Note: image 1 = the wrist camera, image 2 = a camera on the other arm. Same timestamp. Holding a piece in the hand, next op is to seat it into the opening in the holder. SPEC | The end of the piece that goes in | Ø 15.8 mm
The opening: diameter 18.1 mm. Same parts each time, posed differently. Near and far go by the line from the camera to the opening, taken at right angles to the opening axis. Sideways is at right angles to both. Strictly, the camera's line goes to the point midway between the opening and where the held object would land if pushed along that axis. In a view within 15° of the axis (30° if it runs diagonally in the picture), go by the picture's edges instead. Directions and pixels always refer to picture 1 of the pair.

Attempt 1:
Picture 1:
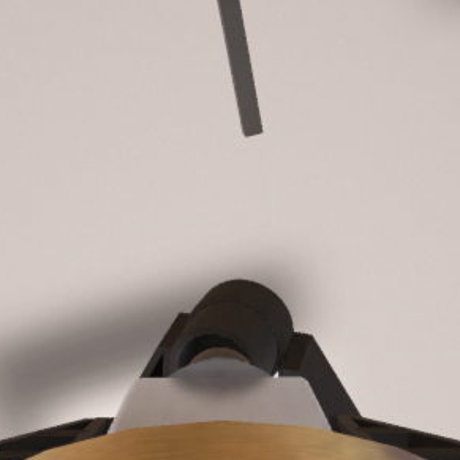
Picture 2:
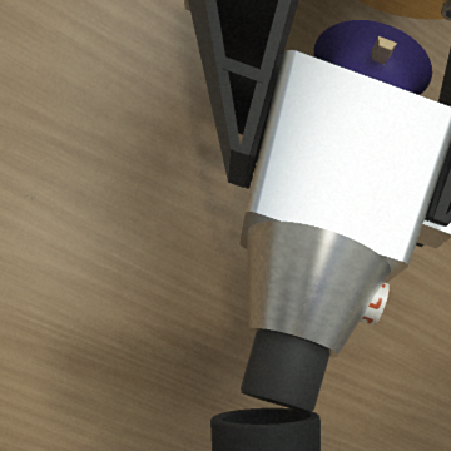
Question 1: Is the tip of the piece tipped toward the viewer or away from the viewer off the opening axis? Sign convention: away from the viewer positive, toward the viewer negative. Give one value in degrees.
17.9
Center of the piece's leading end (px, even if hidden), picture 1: [220, 380]

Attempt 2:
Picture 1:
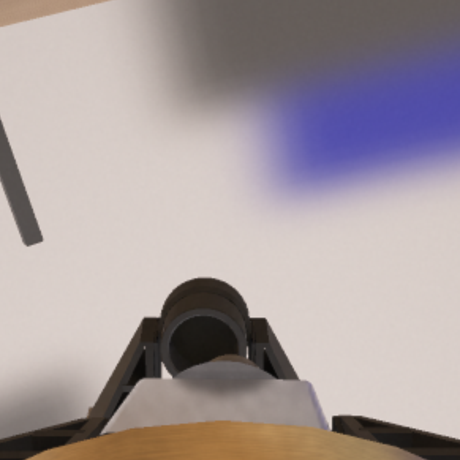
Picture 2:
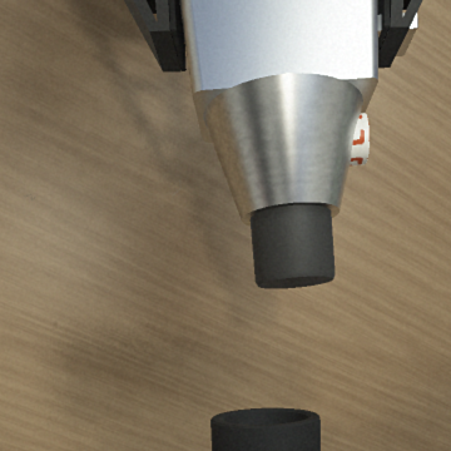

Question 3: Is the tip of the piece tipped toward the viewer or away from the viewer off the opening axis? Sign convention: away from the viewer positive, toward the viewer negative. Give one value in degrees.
4.8

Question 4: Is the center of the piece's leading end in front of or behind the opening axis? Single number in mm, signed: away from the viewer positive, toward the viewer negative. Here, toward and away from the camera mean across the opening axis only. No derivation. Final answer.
-0.4
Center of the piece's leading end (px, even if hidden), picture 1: [231, 387]

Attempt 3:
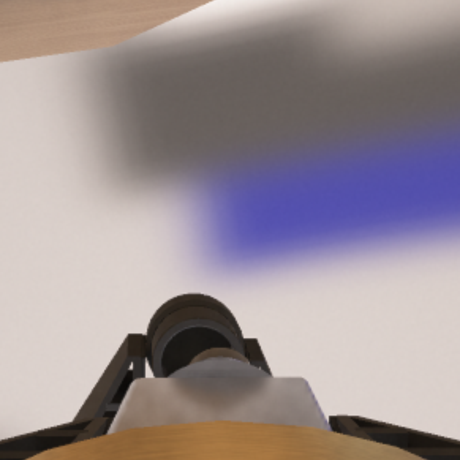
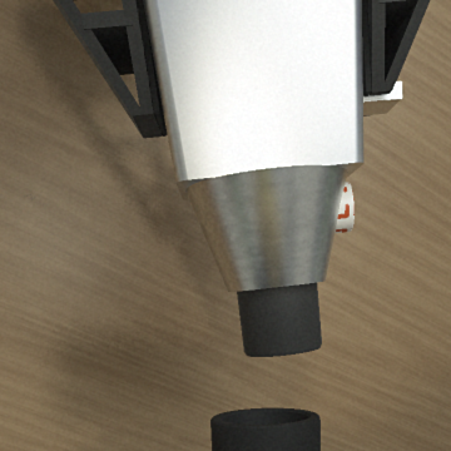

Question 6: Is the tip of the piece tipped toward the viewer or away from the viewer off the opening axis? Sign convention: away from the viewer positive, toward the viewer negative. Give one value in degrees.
-1.7

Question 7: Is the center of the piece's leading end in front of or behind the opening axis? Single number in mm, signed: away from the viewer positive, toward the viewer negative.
1.3
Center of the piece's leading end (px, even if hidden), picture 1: [220, 380]

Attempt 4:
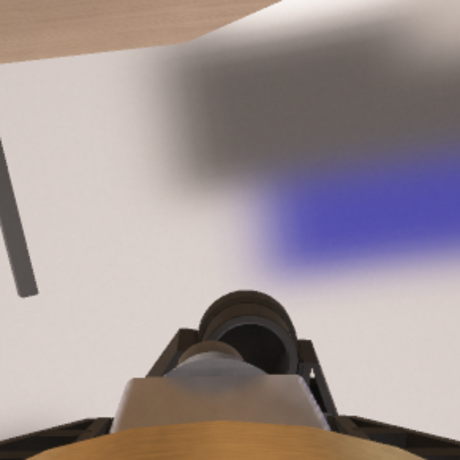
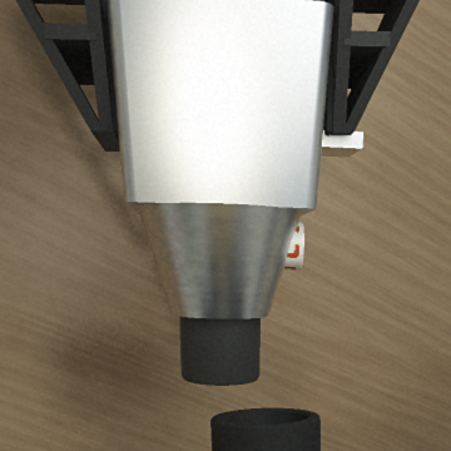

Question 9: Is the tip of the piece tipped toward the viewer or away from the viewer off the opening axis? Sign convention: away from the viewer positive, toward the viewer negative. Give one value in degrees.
-5.5
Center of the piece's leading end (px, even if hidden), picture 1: [211, 373]

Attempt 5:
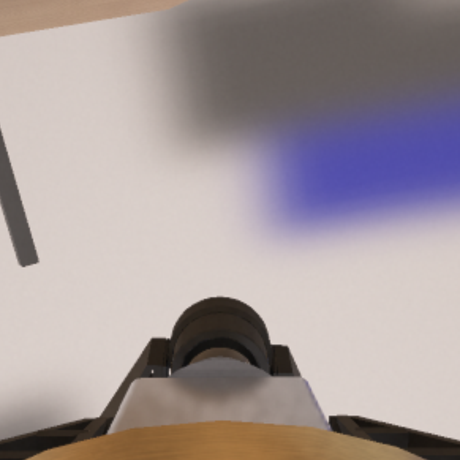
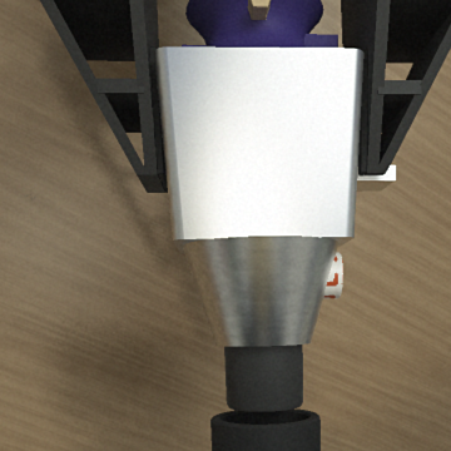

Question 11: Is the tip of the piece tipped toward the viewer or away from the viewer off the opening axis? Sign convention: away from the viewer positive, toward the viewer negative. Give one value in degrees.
0.0

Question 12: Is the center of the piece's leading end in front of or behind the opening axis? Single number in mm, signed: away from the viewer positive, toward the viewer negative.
0.0
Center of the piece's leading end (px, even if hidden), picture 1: [220, 380]
